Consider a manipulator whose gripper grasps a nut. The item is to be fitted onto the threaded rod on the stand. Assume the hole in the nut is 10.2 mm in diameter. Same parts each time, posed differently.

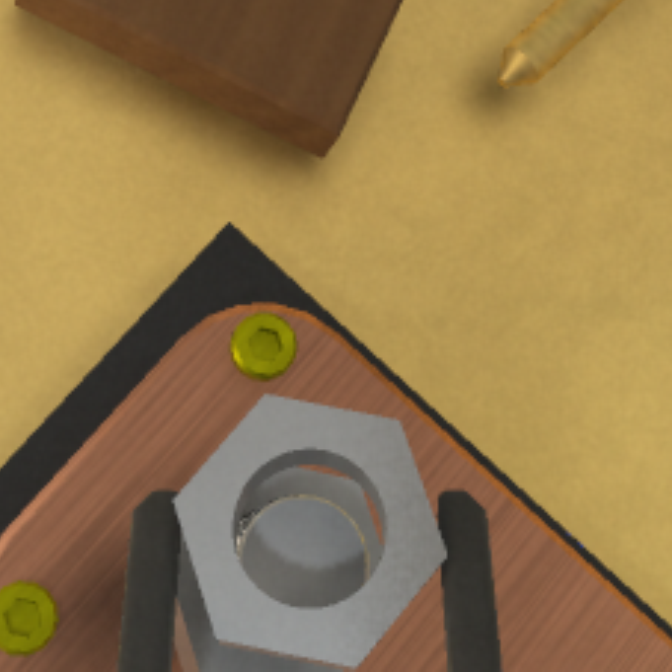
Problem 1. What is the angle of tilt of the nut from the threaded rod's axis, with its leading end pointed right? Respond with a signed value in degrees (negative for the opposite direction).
11
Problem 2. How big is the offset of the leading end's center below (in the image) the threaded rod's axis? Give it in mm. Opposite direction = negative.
-1.3
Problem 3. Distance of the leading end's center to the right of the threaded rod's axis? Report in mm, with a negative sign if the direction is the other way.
-0.2
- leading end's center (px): (309, 539)
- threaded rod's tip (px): (304, 563)

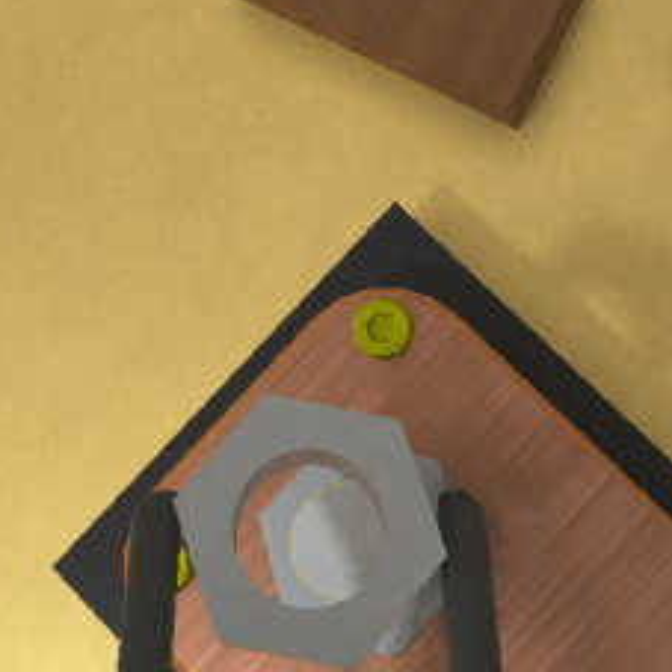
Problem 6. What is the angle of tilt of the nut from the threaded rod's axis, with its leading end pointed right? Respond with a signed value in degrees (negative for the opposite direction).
-9
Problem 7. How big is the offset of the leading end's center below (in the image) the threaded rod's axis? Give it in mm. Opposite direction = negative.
-0.1
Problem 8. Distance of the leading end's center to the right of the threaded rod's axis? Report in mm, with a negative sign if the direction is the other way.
0.0
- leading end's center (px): (309, 539)
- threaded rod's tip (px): (349, 542)

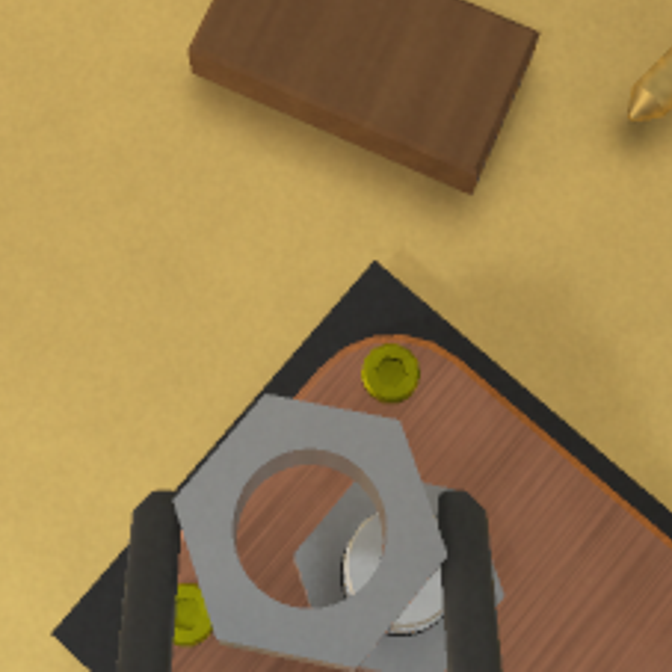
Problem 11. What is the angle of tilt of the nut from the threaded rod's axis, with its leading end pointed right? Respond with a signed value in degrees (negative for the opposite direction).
0
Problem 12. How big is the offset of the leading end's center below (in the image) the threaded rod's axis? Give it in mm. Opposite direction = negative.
0.4
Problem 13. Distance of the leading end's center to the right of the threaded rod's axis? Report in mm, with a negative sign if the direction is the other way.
-7.7
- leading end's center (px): (309, 539)
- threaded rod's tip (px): (403, 566)

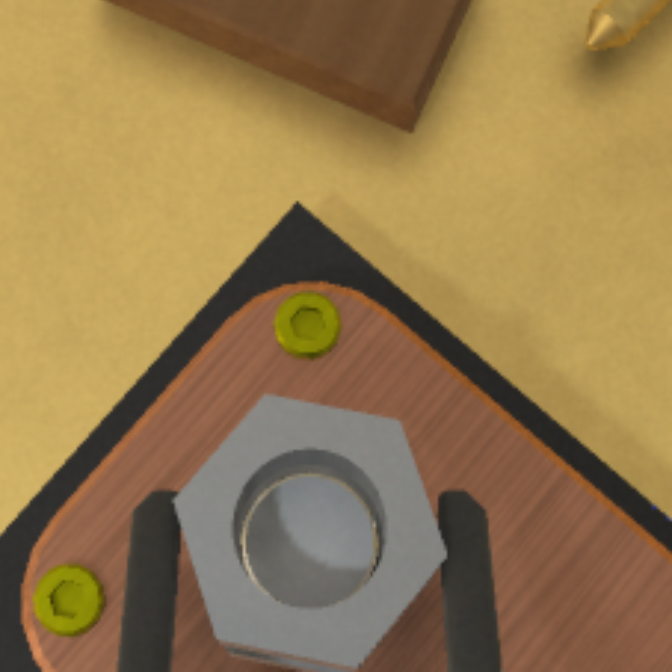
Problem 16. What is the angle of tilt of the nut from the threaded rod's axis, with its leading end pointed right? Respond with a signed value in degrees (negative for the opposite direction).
0
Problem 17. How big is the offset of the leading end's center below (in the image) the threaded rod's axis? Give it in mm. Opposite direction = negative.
0.0
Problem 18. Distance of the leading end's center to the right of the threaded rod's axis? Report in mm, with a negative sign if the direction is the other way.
0.0
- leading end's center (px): (309, 539)
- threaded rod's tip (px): (309, 542)
